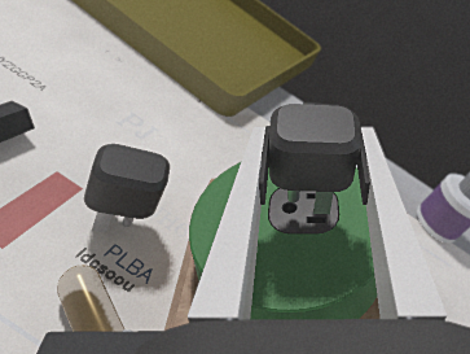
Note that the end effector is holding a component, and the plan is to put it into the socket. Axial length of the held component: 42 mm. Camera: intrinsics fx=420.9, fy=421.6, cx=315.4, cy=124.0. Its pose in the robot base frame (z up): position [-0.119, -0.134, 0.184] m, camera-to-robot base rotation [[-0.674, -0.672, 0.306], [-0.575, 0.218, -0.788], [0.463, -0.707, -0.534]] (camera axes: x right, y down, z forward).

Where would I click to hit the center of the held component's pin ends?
(308, 198)

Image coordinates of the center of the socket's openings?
(303, 207)

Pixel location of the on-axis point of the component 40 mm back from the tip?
(315, 126)

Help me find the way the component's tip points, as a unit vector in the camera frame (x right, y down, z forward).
[-0.07, 0.72, 0.69]

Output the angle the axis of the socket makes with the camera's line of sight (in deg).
41°

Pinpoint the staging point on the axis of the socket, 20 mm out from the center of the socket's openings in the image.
(304, 172)

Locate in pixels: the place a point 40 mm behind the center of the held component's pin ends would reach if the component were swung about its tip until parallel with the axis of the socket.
(309, 117)

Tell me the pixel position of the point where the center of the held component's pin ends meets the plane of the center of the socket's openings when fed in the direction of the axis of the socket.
(308, 214)

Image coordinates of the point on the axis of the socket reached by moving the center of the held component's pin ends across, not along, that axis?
(303, 192)

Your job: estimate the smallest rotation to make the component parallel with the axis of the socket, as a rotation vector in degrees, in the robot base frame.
[2, 6, -3]

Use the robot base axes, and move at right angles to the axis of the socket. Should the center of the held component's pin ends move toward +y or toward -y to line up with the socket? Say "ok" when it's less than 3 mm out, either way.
ok

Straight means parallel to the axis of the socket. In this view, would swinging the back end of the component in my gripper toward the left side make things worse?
No

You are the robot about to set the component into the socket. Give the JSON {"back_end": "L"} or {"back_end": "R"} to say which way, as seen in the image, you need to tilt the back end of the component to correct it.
{"back_end": "L"}

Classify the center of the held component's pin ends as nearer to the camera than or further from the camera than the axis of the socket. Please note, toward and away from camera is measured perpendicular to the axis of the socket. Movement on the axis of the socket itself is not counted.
Nearer

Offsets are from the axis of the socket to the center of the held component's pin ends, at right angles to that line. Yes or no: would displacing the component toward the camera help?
No

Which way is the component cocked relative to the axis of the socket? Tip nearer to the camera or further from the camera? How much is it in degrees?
Further, 6°

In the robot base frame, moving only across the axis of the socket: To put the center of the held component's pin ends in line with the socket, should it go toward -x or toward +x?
+x

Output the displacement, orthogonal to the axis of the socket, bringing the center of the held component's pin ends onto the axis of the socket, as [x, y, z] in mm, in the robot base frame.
[3.7, -1.8, -0.8]

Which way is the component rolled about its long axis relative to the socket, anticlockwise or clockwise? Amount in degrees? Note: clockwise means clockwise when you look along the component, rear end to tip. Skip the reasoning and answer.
0°

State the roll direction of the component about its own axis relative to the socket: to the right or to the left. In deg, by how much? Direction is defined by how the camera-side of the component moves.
0°

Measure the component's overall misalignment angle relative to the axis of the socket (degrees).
7°
